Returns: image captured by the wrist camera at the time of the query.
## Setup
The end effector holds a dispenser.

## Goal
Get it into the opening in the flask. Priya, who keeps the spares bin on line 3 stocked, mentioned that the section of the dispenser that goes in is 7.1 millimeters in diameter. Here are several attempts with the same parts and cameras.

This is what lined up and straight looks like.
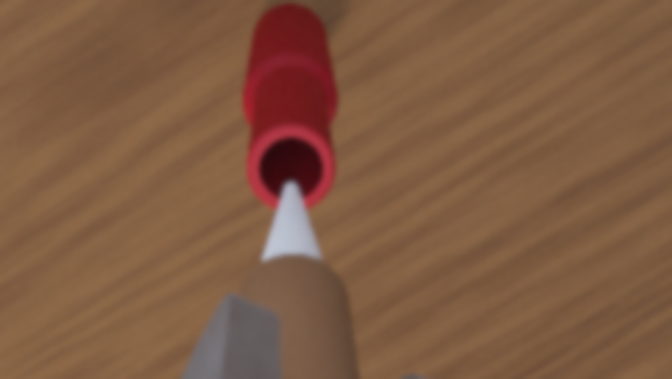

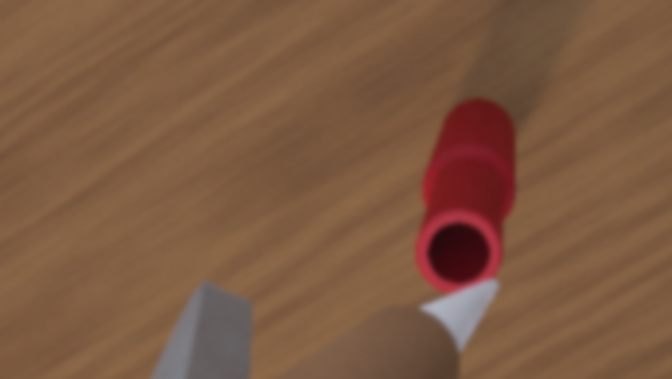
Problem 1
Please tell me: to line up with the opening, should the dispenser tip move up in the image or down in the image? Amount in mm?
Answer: 0 mm
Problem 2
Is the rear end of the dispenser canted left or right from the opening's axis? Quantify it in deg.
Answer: left, 8°
